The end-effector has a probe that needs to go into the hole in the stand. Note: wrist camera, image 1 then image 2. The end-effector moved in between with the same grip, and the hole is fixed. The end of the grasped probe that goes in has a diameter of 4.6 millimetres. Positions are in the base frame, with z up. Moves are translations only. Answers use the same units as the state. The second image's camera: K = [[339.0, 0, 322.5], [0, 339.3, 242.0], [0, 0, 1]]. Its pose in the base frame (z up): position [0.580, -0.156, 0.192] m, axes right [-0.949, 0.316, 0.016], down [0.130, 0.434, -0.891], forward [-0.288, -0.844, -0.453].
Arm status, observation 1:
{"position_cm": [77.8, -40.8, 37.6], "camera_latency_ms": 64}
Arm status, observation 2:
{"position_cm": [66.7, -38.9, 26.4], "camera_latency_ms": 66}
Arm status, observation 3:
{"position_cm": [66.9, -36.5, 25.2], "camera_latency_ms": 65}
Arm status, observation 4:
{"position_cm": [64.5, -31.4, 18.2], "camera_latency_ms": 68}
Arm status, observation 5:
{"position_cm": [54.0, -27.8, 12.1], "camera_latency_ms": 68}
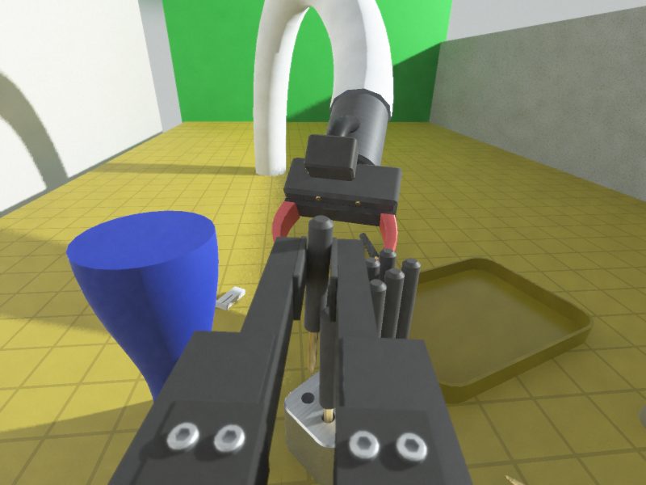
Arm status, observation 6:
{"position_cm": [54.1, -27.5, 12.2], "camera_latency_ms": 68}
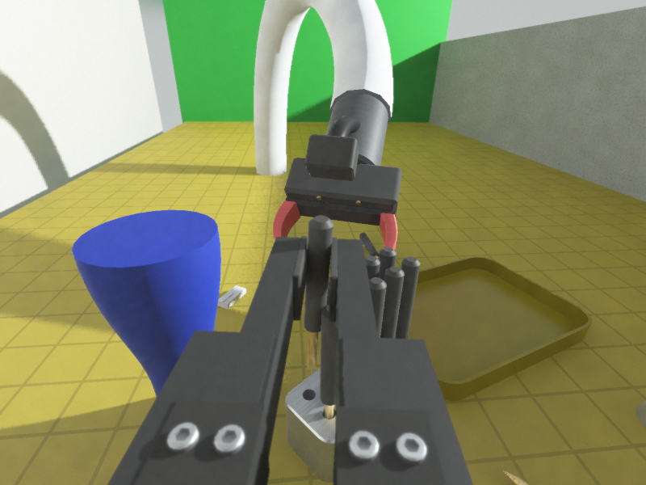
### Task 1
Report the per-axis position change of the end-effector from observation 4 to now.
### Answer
[-10.4, 3.9, -6.0]
